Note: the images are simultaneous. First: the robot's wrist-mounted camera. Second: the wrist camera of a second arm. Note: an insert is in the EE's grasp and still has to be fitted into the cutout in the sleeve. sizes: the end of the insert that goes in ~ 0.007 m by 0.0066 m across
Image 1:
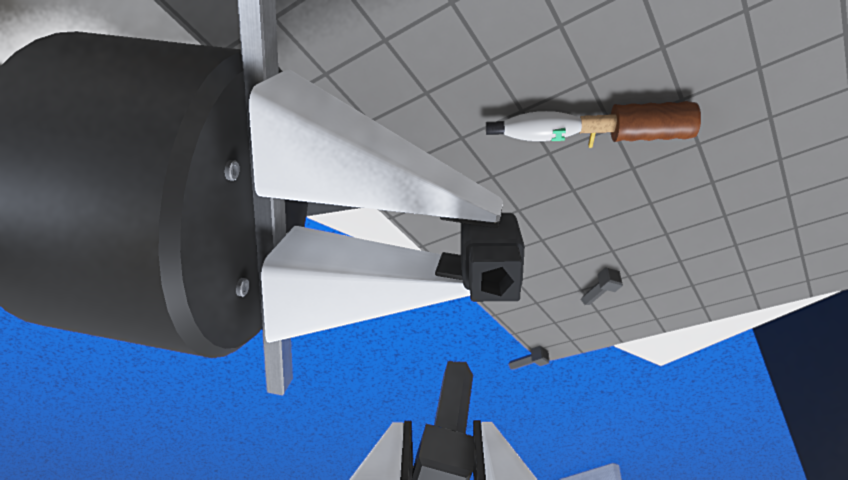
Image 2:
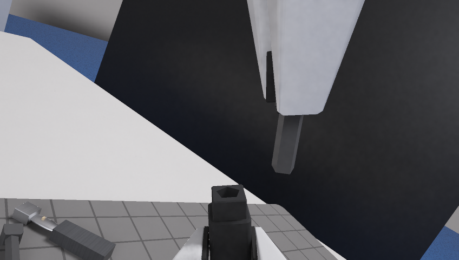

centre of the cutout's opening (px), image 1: (496, 281)
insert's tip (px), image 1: (458, 371)
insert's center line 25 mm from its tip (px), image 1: (443, 461)
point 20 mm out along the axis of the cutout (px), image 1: (504, 332)
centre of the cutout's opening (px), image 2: (228, 192)
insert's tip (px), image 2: (282, 168)
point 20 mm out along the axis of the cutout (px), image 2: (227, 137)
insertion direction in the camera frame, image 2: [0.02, 0.96, 0.29]
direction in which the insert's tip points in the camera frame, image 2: [-0.07, 0.90, 0.42]
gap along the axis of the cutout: 12.3 mm
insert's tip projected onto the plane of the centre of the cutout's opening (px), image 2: (281, 203)
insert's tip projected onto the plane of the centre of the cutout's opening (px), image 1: (456, 338)

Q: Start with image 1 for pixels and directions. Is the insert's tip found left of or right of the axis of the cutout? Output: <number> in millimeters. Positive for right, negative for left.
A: -10.9

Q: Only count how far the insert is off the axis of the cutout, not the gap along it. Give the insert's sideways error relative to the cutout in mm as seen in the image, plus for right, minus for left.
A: -10.9 mm

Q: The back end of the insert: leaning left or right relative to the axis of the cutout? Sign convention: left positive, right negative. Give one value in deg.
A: +9

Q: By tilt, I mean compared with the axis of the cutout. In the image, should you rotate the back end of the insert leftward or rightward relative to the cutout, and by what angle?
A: Rightward, 9°

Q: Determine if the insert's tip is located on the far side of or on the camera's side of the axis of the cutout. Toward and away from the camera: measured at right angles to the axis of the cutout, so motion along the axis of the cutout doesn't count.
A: far side

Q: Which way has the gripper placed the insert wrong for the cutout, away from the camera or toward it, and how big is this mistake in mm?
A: Away from the camera, 15.3 mm.

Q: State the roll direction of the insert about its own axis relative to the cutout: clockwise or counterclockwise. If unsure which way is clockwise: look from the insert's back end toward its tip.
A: clockwise

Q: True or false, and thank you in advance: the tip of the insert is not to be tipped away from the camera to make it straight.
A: False

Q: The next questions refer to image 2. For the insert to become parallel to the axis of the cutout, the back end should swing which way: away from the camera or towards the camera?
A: away

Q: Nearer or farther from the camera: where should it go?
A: farther

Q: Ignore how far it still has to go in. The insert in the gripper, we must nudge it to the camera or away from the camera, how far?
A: Away from the camera, 6.4 mm.
